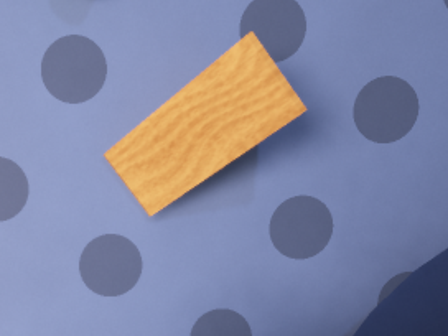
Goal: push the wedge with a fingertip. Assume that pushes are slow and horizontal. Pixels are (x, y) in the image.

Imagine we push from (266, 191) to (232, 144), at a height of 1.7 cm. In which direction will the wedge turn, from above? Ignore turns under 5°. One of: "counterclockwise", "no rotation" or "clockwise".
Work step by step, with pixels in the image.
In the image, it goes mostly up.
The center of mass is at (206, 124). Projected to the push's height, it's at (213, 120).
The push's line passes through the center of mass.
Pushing up, through the center of mass, slides it with almost no turn.
Answer: no rotation
